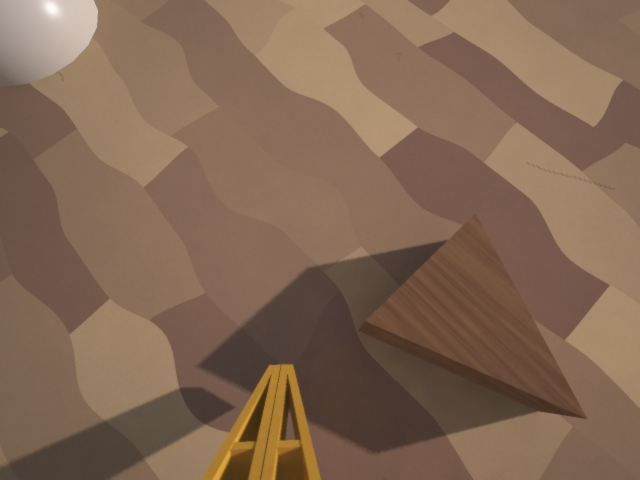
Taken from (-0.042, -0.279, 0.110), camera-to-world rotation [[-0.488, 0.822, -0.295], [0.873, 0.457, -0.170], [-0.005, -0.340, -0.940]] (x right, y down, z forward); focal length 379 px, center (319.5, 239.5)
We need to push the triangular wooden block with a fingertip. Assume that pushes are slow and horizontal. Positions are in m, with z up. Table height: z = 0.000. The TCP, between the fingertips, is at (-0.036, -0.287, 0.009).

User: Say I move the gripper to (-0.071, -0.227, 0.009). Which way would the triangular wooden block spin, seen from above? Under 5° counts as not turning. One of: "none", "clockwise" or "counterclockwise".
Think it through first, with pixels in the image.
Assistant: The push goes from (281, 379) to (562, 377).
In the image, it goes mostly right.
The center of mass is at (458, 317).
The push's line passes below the center of mass.
Pushing right, below the center of mass, turns it counterclockwise.
Answer: counterclockwise
